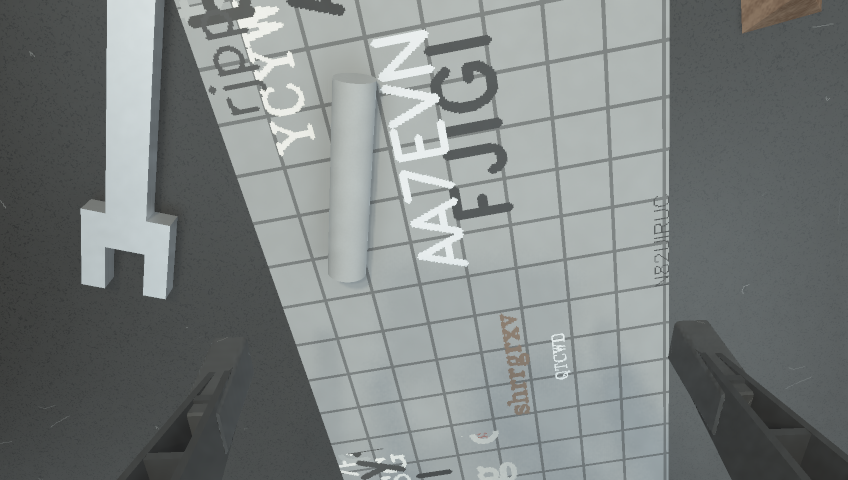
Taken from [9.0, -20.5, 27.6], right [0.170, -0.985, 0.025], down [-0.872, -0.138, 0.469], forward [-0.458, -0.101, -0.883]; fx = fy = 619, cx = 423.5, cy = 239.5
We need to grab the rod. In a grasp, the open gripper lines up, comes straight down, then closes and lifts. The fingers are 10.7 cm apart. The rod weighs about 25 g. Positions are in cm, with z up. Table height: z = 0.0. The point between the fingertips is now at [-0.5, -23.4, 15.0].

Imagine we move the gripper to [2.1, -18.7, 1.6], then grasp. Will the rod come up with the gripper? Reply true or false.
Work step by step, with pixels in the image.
Open fingertips: [211, 91] and [466, 82]
Their height above the table: 1.6 cm
Way in: clear.
The fingers overlap it by 0.3 cm from their tips.
They meet a corner or a slope.
That's too steep for friction to hold.
Answer: false

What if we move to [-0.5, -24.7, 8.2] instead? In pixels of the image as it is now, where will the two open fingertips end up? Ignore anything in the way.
[331, 237] and [632, 227]

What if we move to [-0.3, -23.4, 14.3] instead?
[257, 334] and [661, 319]
